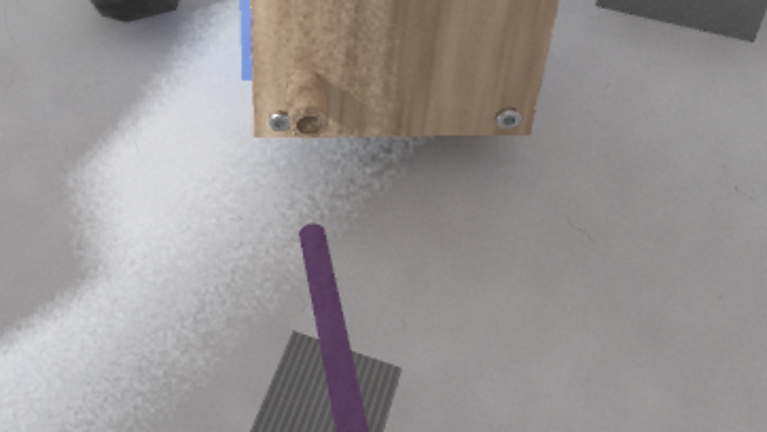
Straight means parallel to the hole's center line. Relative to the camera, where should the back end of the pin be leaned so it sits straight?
Away from the camera
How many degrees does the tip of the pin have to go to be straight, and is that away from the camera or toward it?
2°, toward the camera
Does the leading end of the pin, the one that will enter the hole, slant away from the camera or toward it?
away
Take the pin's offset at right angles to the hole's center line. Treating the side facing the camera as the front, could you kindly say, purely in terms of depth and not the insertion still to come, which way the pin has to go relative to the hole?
Toward the back
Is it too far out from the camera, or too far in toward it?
Too far in toward the camera, 2.5 mm.
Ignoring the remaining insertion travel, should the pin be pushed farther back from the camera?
Yes.
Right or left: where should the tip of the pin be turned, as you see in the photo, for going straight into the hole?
right
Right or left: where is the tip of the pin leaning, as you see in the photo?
left
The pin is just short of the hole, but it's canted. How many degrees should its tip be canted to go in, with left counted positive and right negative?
-5°
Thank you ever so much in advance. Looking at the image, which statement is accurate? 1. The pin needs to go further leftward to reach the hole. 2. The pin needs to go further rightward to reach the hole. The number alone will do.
2
